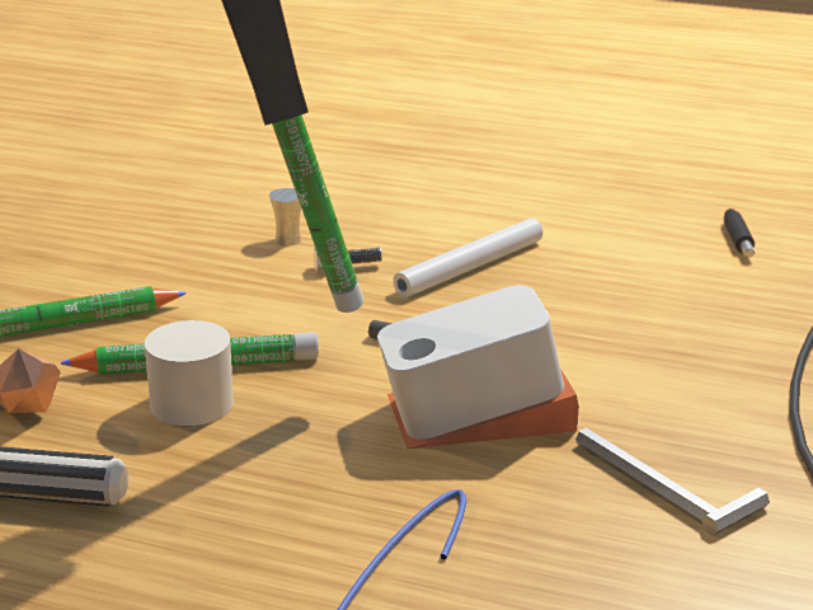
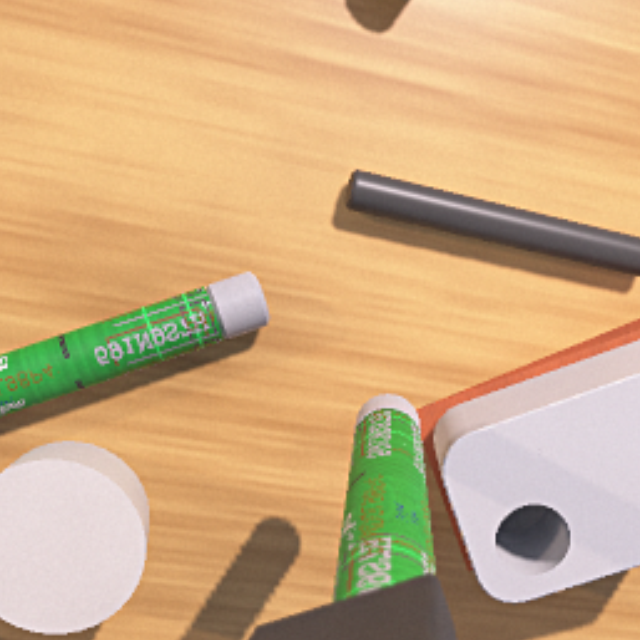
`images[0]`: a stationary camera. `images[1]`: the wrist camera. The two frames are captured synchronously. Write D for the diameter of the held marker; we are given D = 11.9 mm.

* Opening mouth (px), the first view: x=417, y=349
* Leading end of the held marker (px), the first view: x=350, y=305
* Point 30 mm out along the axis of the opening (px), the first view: x=399, y=284
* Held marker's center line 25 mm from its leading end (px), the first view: x=333, y=256
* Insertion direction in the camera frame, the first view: [0.23, 0.84, 0.49]
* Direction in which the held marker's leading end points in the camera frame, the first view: [0.25, 0.78, 0.57]
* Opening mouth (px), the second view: x=532, y=540
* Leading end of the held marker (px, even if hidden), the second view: x=387, y=423
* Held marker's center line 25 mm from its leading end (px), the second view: x=387, y=467
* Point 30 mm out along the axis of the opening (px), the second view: x=560, y=594
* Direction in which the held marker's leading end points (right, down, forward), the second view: [0.06, -0.39, 0.92]
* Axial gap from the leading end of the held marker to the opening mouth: 8.7 mm
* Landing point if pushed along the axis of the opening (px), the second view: x=387, y=415
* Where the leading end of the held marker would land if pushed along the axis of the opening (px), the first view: x=356, y=323
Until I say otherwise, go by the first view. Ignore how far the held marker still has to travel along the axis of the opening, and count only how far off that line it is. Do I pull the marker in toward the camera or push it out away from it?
Pull it in toward the camera, 33.1 mm.
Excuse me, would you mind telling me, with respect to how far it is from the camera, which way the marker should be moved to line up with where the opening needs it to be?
Nearer the camera
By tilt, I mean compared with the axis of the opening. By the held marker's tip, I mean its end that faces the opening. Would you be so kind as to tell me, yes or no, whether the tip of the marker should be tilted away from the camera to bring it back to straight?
No
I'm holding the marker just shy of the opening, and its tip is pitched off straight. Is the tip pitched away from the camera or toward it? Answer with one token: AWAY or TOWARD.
AWAY
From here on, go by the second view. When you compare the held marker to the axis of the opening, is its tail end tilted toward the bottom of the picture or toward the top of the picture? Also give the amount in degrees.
6 degrees down
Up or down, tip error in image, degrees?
Up 6°
